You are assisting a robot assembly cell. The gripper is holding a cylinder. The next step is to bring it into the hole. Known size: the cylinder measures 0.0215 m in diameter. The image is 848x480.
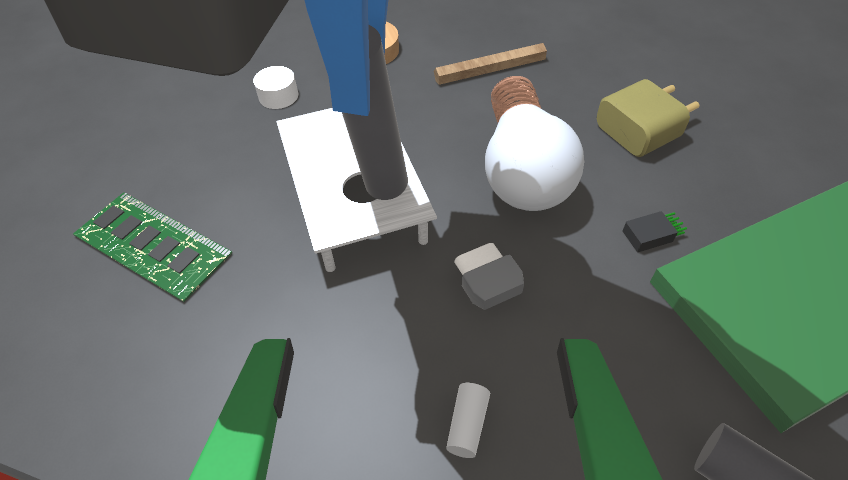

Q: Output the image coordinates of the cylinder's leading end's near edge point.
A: (389, 199)

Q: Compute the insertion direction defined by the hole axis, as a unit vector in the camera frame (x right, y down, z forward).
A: [0.02, 0.61, 0.79]

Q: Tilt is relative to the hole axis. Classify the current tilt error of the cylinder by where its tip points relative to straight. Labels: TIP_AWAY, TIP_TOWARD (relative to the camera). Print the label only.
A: TIP_AWAY

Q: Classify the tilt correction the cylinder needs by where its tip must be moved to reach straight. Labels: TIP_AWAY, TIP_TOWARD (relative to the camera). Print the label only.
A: TIP_TOWARD

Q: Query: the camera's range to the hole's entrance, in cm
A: 29.4 cm

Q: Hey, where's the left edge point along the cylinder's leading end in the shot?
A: (365, 185)

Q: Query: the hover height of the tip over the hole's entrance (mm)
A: 6.9 mm

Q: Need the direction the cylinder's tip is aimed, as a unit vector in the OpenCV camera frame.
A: [0.08, 0.47, 0.88]

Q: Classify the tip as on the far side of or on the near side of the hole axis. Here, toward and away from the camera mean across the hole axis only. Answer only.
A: near side

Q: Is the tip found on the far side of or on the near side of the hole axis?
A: near side

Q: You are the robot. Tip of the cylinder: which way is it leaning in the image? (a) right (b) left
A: a

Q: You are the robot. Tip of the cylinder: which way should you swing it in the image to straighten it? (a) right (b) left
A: b

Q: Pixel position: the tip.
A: (386, 181)

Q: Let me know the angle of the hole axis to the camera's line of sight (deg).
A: 43°

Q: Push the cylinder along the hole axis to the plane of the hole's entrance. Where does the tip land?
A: (387, 190)

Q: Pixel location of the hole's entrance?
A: (363, 186)
